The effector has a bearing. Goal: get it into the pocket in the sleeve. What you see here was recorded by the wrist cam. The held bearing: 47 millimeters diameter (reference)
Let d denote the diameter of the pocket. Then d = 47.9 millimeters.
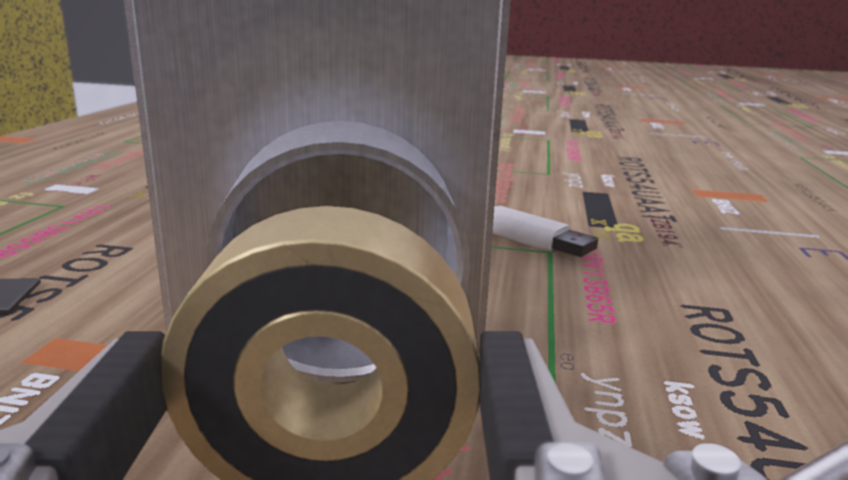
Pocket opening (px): [340, 270]
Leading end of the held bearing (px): [333, 339]
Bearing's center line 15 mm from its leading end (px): [321, 389]
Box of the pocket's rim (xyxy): [219, 156, 457, 371]
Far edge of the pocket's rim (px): [334, 371]
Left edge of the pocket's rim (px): [219, 264]
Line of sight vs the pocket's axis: 24°
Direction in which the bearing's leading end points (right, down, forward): [-0.01, -0.35, 0.94]
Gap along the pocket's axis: 25 mm
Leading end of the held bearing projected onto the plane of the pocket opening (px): [337, 278]
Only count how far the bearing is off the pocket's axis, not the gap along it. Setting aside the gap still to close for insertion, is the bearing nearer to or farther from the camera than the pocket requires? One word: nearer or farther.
farther
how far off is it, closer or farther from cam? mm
farther, 2 mm
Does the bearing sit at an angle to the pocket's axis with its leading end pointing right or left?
Right
